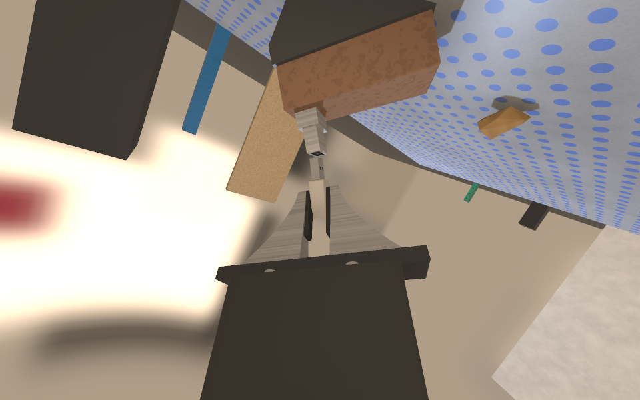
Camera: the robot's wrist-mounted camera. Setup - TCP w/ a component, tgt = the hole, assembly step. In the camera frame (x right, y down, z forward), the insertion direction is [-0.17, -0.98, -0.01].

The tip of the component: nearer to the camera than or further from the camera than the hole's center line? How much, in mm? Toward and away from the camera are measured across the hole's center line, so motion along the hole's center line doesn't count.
Unclear from this view: probably between 3.0 mm nearer and 9.0 mm further. A closer look or another angle would help.

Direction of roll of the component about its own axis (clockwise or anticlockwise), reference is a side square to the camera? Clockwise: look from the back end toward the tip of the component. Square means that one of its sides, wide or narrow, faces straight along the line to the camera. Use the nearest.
anticlockwise

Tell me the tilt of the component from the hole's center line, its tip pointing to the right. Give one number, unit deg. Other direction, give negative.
+3

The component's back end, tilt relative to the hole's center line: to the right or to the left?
left

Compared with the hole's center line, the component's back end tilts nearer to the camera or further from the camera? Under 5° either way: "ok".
ok
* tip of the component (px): (316, 158)
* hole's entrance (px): (317, 153)
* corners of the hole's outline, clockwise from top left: (310, 153), (318, 151), (324, 154), (316, 156)
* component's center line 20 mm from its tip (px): (320, 194)
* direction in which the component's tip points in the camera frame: [-0.11, -0.99, -0.05]
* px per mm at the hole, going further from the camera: 0.4
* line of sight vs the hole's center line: 79°
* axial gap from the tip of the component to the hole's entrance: 2.3 mm
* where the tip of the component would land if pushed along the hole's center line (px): (315, 154)
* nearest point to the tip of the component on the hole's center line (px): (318, 158)
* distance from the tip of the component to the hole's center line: 1.5 mm
